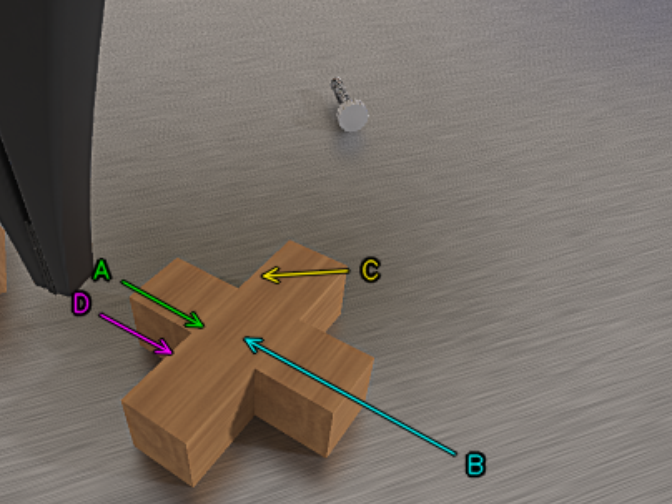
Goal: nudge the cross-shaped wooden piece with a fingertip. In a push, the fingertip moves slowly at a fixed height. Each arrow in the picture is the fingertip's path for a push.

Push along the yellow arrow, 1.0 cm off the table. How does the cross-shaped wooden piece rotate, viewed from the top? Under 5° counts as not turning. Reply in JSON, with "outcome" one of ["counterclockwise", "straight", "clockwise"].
{"outcome": "counterclockwise"}
